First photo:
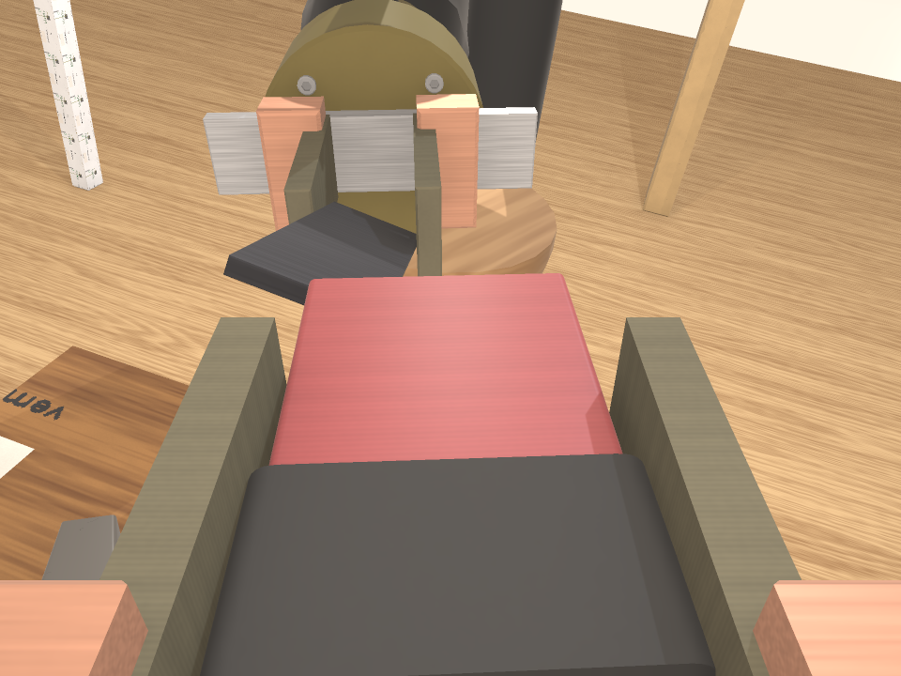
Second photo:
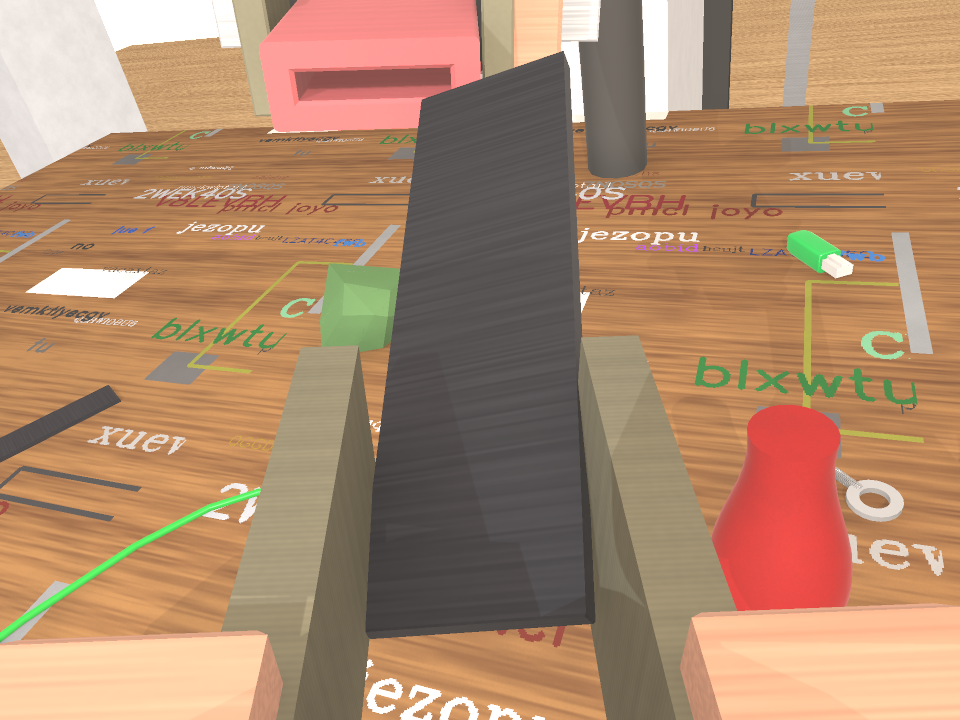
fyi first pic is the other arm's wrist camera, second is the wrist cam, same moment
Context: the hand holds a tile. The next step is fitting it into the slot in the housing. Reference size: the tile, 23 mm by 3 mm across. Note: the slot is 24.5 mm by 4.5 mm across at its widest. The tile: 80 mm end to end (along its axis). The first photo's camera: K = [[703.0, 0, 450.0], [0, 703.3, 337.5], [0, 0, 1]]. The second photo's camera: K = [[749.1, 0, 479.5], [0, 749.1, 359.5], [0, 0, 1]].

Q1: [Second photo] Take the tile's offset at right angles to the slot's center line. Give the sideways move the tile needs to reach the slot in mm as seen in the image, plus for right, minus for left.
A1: -18.4 mm
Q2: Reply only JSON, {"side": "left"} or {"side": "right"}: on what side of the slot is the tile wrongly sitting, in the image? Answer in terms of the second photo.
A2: {"side": "right"}
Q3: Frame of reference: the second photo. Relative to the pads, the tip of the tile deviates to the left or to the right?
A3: right
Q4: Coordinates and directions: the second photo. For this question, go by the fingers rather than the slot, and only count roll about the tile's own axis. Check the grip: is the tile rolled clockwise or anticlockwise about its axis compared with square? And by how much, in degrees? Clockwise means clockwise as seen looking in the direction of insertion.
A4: anticlockwise, 22 degrees
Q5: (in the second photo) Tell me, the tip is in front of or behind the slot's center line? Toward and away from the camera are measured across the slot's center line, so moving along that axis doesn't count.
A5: in front
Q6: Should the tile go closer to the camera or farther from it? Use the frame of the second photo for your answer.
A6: Farther
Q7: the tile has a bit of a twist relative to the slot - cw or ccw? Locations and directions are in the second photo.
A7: ccw
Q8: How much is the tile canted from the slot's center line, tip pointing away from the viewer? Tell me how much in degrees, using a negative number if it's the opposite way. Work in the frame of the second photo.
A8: -20
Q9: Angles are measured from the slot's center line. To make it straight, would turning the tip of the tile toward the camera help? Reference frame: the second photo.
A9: No
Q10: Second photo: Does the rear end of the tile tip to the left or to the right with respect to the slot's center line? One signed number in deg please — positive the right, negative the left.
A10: -1
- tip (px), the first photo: (303, 294)
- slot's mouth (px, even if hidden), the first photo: (438, 319)
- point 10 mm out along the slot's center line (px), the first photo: (435, 280)
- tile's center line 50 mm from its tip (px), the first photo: (357, 242)
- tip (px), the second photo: (493, 83)
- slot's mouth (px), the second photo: (373, 85)
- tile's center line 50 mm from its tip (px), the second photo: (481, 356)
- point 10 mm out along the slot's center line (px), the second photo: (367, 105)
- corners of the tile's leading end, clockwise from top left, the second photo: (421, 98), (563, 49), (569, 66), (430, 113)
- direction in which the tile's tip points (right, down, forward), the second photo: [0.04, -0.83, 0.55]
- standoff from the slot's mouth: 5.0 mm
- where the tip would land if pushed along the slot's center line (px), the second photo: (492, 73)
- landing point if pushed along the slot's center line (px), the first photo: (298, 314)
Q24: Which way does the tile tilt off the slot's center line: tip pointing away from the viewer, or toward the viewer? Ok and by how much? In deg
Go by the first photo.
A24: toward, 19 degrees
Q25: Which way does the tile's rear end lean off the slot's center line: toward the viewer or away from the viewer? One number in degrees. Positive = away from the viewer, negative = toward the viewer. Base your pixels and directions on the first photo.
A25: 19
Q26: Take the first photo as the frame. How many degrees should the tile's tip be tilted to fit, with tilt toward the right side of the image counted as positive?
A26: 7°
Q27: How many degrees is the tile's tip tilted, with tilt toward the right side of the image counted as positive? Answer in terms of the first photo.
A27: -7°
